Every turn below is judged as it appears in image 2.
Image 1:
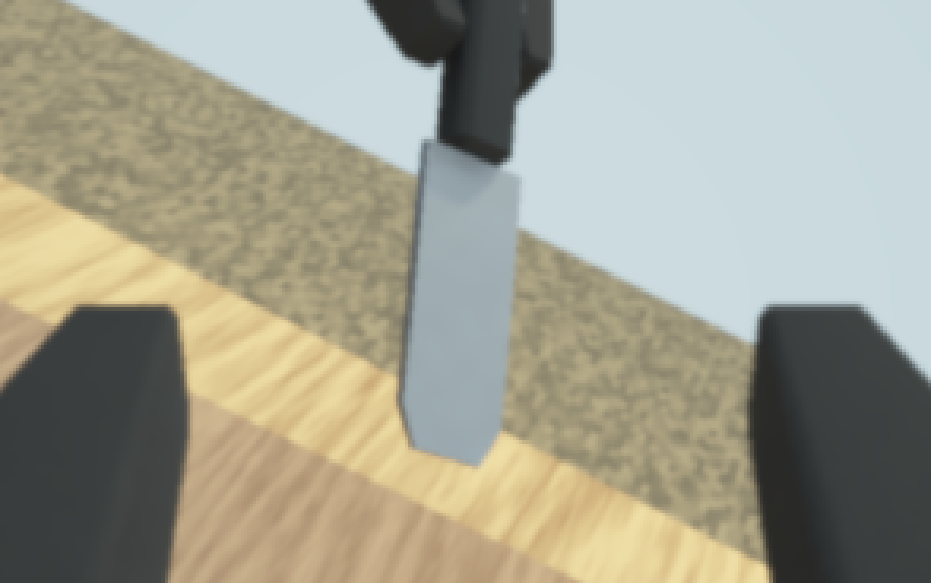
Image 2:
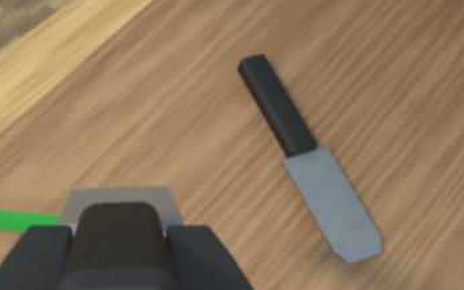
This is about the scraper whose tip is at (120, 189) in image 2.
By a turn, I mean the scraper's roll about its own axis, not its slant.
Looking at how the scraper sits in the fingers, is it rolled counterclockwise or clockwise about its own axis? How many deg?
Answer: counterclockwise, 2°
